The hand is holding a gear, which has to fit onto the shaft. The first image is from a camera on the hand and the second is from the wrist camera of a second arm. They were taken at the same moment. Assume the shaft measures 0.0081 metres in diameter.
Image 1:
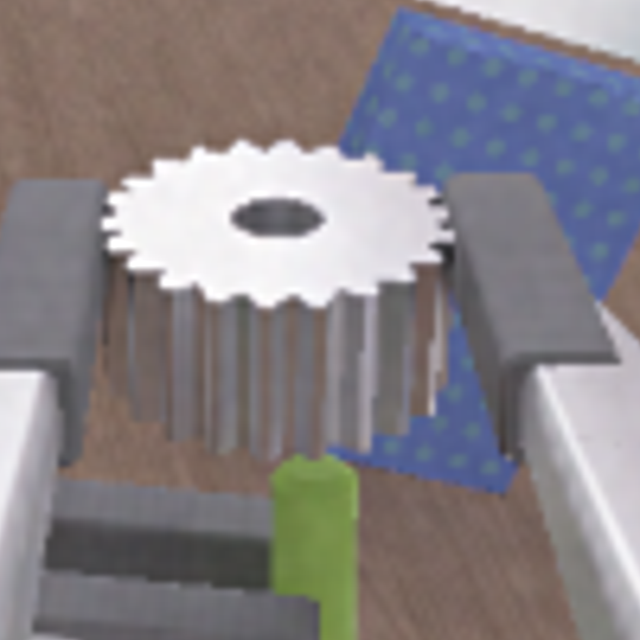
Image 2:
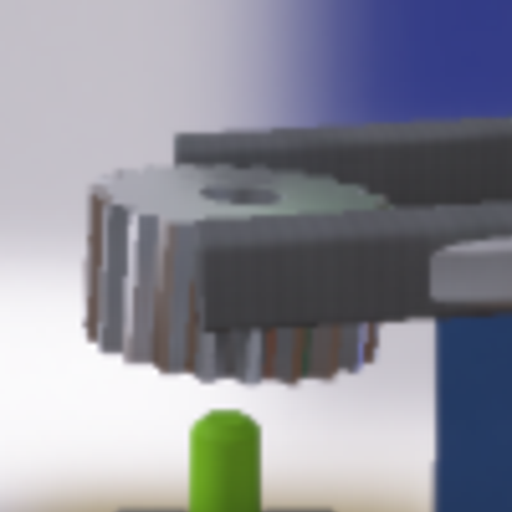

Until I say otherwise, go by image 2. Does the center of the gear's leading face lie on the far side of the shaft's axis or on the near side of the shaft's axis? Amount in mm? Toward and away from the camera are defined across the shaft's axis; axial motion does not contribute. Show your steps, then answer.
Image 2: leading end at (230, 337), shaft at (226, 417)
Image 1: leading end at (275, 366), shaft at (315, 466)
Let g be the gap along the axis, d the offset away from image 2's camera, and s the offset to the right in image 2
s ≈ 0.3 mm
In image 2 it looks 8.5 mm out along the axis: 0.93 g + 0.36 d = 8.5
In image 1 it looks -3.8 mm across the axis (right is positive): 1.0 d - 0.03 s = -3.8
Solving: g = 10.6 mm, d = -3.8 mm
Final answer: near side, 3.8 mm
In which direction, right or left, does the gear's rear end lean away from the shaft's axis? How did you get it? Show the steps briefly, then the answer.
Leading end at (230, 337)
10 mm back along its center line: (237, 247)
If it were straight, that would be at (231, 247)
The difference has a component of 6.0 px right
At about 9.51 px/mm, that's 6.0 / 9.51 = 0.6 mm
Its rear end leans asin(0.6 / 10) = 3° that way, so its leading end points left
Final answer: right
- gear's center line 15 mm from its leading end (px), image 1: (277, 223)
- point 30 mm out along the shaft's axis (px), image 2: (228, 150)
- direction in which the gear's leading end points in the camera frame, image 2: [-0.06, 0.92, 0.38]
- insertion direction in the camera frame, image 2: [0.00, 0.92, 0.39]
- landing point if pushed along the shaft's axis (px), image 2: (229, 429)
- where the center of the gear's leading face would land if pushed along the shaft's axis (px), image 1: (274, 466)
